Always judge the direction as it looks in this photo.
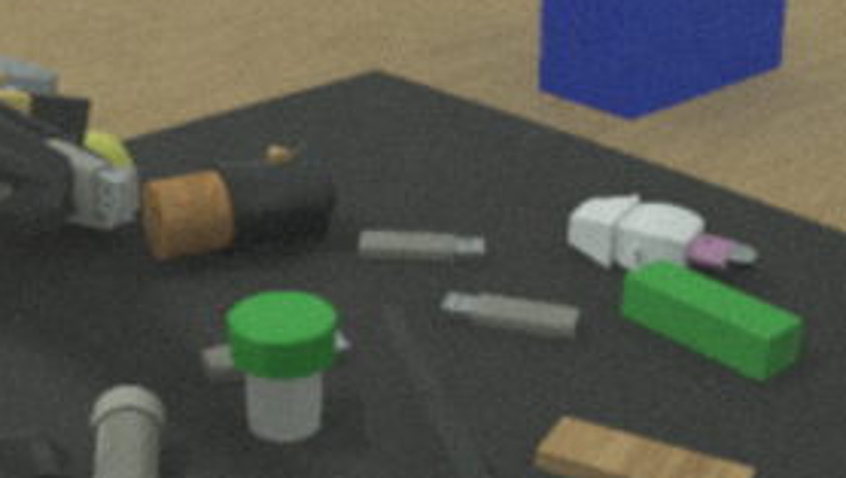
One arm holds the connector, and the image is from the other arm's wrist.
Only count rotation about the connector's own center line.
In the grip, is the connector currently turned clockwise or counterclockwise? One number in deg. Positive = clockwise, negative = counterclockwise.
-17
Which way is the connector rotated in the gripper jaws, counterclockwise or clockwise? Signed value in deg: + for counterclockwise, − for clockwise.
17
